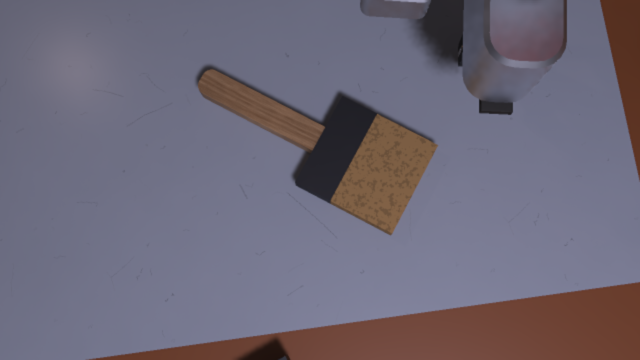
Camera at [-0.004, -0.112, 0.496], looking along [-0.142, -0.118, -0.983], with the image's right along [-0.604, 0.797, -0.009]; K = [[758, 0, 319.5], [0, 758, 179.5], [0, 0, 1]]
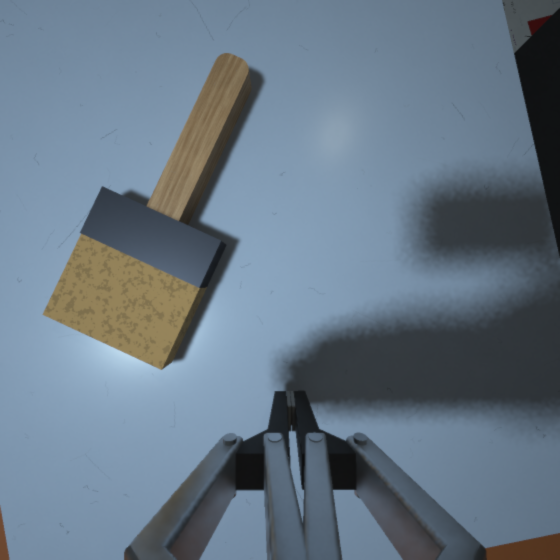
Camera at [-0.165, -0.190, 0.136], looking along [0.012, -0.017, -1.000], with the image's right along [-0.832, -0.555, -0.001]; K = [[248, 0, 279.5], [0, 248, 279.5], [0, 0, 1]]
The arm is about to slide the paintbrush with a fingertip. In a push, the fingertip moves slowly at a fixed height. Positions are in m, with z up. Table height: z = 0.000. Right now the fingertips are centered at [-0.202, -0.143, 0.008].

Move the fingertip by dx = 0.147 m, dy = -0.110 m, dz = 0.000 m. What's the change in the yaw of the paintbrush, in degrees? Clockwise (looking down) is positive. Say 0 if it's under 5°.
-21

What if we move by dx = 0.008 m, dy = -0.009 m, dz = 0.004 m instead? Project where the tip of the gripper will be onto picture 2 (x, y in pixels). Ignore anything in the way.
[286, 380]

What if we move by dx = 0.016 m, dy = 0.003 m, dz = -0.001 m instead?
[260, 388]
